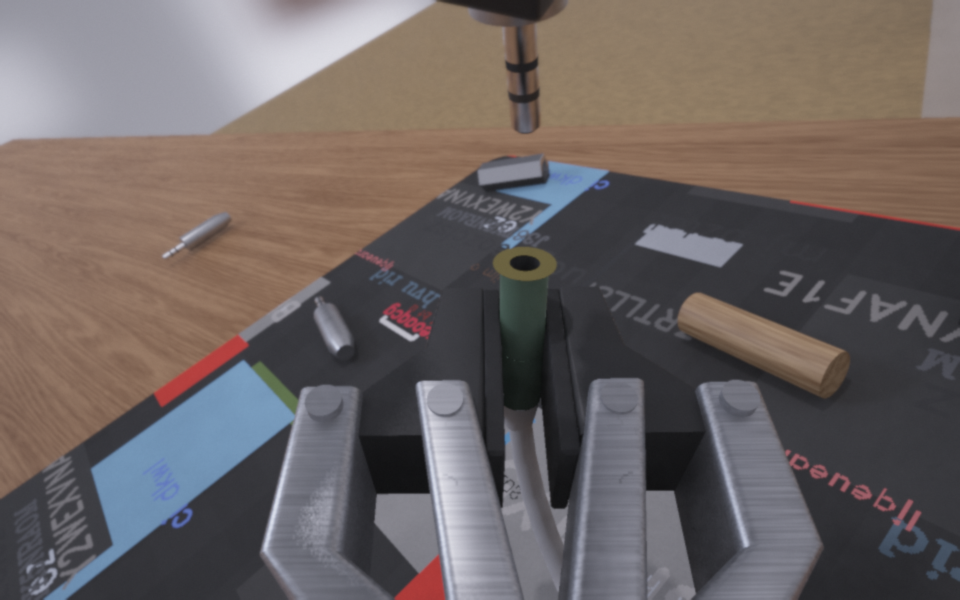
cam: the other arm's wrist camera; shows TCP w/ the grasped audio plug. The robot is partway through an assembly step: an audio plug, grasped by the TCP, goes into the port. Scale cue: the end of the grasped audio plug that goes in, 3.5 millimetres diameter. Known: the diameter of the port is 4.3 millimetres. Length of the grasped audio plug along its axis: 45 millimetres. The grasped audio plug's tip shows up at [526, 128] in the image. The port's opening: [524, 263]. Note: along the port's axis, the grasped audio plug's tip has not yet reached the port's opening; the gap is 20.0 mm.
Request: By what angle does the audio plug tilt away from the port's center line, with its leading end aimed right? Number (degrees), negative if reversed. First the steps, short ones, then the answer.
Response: Leading end at [526, 128]
10 mm back along its center line: [520, 43]
If it were straight, that would be at [529, 35]
The difference has a component of 8.5 px left
At about 9.56 px/mm, that's 8.5 / 9.56 = 0.9 mm
Its back end leans asin(0.9 / 10) = 5° that way, so its leading end points right
Answer: +5
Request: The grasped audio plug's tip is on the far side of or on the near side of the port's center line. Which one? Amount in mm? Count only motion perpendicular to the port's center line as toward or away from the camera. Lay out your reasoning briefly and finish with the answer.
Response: Leading end at [526, 128], port at [524, 263]
Gap along the axis ≈ 20.0 mm
Pushed straight in, it lands at [521, 272]
Its miss has a component of 9.7 px to the near side
Scale that way ≈ 3.91 px/mm
Offset = 9.7 / 3.91 = 2.5 mm
Answer: 2.5 mm to the near side
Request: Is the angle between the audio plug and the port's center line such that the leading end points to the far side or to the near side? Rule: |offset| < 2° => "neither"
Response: far side
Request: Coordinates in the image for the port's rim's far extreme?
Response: [525, 255]
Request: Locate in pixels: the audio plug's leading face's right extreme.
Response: [536, 127]
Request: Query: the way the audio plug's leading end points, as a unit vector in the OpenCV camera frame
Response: [0.12, 0.66, 0.74]
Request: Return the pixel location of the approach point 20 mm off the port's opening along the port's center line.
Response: [530, 120]
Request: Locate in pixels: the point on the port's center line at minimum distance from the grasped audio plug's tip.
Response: [530, 120]
